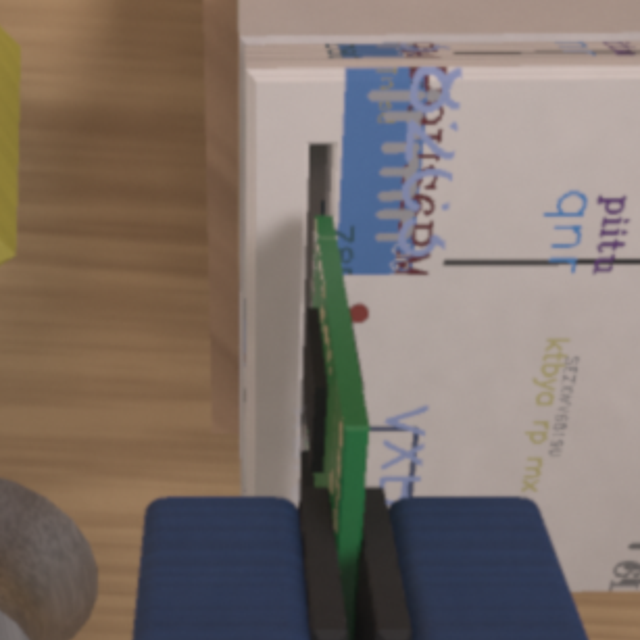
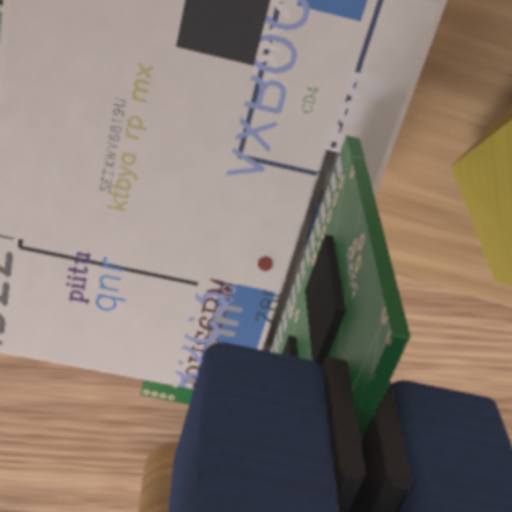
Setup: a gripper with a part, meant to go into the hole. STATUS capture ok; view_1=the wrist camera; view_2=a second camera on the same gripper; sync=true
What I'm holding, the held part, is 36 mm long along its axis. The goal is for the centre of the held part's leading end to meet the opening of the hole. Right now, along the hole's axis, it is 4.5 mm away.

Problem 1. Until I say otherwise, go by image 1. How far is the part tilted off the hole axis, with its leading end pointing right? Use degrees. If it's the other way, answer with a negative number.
1
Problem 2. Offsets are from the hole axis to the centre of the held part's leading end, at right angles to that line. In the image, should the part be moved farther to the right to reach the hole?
Yes
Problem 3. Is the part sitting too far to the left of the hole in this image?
Yes
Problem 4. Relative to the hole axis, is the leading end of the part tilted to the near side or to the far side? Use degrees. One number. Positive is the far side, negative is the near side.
2
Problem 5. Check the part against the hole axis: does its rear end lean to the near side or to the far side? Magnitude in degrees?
near side, 2°
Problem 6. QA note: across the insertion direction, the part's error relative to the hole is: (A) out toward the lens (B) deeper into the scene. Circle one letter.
B
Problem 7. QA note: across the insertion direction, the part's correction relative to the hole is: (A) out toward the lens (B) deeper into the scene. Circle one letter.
A
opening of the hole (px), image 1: (315, 312)
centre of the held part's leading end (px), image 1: (316, 378)
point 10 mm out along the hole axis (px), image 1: (322, 364)
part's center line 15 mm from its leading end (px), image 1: (325, 464)
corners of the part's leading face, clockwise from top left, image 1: (314, 215), (332, 215), (317, 517), (301, 517)
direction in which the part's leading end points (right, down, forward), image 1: [0.02, -0.51, 0.86]
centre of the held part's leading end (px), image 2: (309, 257)
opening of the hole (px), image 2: (297, 269)
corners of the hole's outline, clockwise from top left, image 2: (326, 150), (344, 154), (271, 370), (257, 367)
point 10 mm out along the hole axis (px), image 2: (301, 313)
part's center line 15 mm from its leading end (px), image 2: (318, 332)
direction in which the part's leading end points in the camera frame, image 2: [-0.01, -0.59, 0.81]
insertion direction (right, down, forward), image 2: [0.00, -0.56, 0.83]
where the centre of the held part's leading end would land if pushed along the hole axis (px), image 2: (307, 238)
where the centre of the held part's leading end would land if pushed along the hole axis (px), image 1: (313, 354)
